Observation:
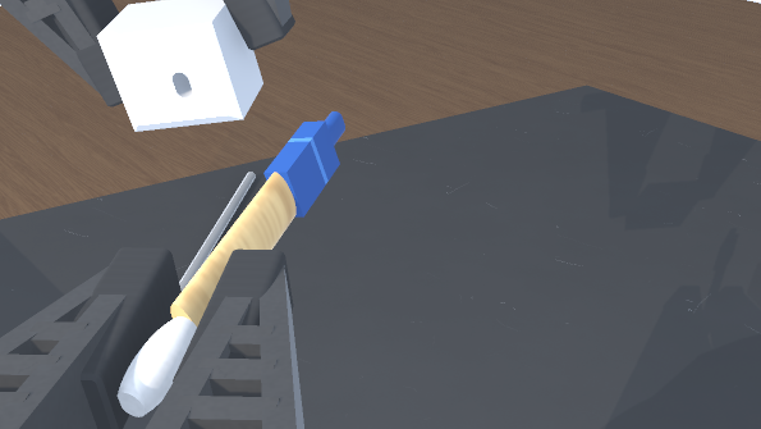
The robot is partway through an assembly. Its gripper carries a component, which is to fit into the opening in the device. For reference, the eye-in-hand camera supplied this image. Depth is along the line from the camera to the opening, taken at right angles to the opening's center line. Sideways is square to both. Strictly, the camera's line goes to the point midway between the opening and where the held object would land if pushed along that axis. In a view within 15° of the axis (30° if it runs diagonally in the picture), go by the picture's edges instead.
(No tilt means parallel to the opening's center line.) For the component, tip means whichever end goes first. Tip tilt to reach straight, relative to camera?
11° away from the camera.
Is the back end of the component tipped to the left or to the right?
left
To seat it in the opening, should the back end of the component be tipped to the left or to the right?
right
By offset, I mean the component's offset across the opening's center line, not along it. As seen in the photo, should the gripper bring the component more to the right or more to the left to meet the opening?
It should bring it more to the left.
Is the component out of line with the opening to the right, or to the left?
right
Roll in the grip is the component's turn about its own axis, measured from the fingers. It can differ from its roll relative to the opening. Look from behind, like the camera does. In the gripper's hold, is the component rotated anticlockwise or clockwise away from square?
It's rotated anticlockwise by 11 degrees.
